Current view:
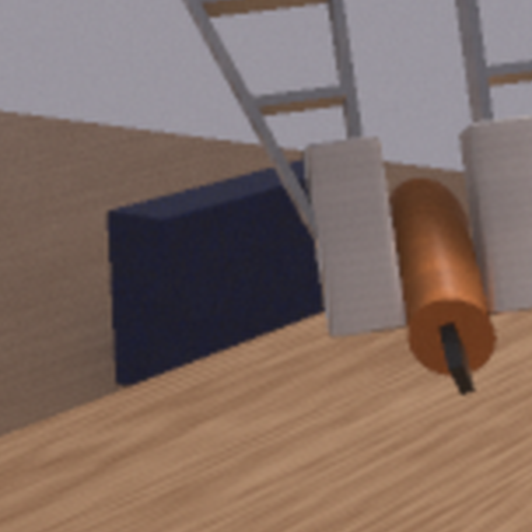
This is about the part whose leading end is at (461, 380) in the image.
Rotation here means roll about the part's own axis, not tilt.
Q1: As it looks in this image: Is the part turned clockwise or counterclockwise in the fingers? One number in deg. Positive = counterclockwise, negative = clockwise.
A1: 15

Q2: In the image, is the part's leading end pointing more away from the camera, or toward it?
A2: toward

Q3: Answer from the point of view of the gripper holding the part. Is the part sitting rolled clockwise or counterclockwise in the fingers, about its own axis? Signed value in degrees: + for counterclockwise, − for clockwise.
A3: -15
